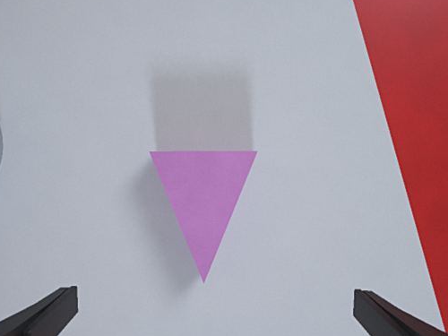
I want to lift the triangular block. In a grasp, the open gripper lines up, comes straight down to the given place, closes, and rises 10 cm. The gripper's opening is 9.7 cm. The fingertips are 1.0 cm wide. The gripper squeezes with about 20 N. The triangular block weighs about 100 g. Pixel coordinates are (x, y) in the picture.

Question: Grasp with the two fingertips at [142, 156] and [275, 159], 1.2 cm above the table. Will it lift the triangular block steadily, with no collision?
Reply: Yes
